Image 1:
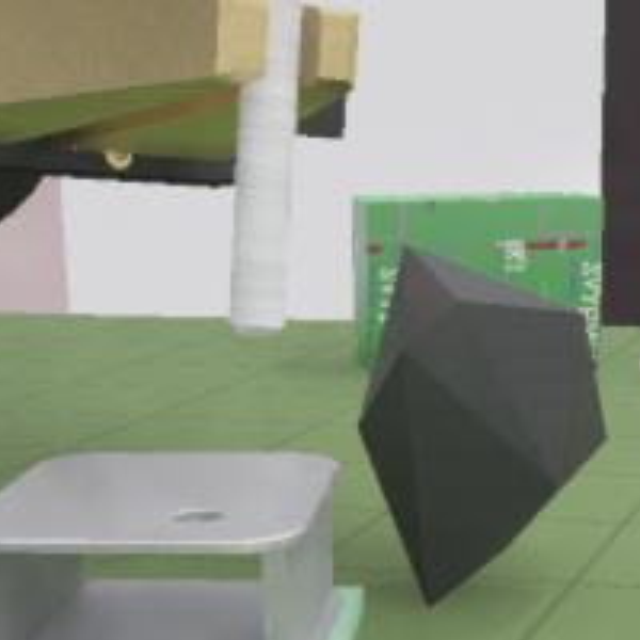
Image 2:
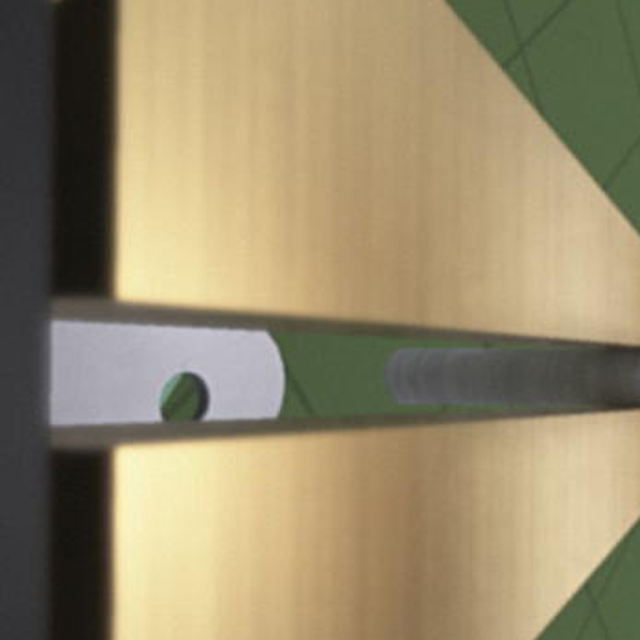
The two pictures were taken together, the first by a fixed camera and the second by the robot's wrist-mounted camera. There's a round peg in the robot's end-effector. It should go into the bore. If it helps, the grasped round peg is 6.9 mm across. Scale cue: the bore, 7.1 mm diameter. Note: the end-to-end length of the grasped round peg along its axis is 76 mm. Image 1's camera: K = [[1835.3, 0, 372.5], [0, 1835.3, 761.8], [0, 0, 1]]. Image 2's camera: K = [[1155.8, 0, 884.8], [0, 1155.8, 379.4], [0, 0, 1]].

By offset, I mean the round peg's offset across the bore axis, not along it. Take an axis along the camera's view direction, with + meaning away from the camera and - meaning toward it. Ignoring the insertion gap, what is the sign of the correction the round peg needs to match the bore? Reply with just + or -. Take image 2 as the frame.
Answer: -

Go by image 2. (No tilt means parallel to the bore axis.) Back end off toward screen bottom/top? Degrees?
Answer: Toward screen top, 5°

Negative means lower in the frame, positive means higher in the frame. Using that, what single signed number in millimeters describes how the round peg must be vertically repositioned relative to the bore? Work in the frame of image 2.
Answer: -6.4 mm
